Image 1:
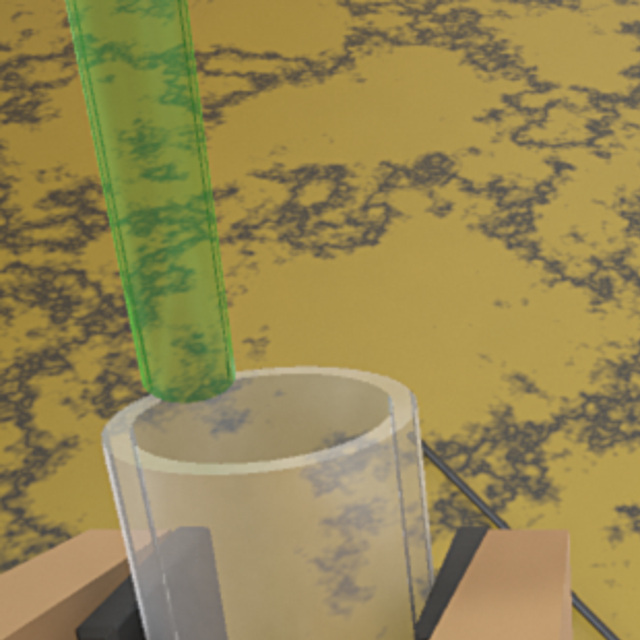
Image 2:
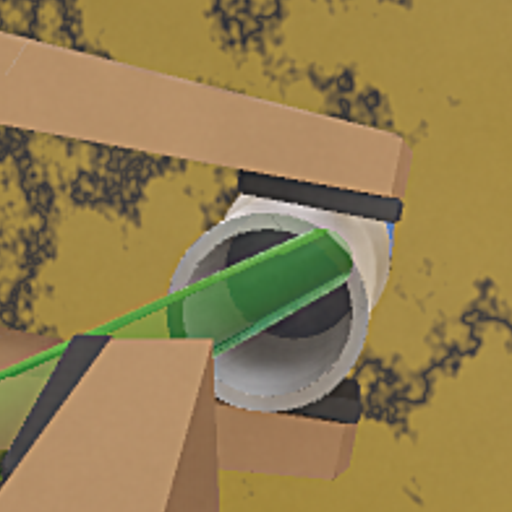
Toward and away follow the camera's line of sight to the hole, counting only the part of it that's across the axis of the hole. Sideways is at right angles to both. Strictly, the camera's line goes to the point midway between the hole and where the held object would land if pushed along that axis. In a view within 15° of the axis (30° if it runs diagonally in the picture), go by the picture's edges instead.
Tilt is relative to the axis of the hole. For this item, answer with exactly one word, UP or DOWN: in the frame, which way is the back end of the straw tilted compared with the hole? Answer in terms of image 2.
DOWN
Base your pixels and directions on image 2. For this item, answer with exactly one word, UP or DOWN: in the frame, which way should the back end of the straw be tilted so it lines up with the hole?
UP
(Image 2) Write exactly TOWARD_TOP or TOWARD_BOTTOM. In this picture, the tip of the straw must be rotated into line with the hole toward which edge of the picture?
TOWARD_BOTTOM
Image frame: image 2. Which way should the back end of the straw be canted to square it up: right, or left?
It should be canted right.
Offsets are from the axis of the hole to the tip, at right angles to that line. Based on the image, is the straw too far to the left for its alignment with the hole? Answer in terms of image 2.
No
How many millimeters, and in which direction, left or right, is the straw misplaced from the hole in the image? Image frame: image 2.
5 mm, right
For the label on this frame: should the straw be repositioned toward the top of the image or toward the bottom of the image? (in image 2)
Bottom
